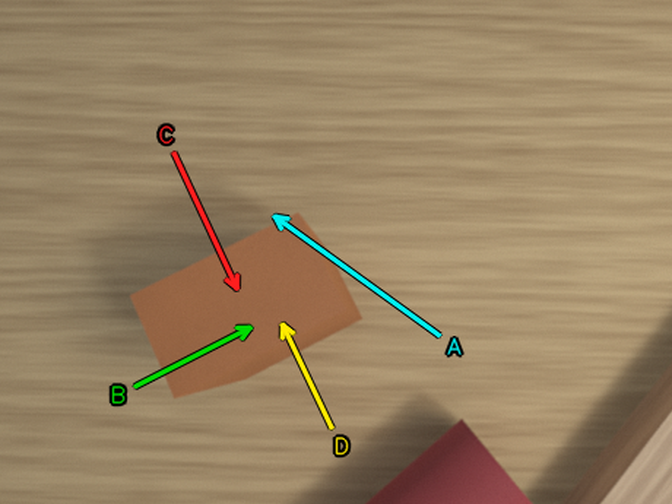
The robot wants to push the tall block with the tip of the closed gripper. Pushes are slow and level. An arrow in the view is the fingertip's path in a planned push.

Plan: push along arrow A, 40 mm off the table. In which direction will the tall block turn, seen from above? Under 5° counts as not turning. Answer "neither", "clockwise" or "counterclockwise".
counterclockwise
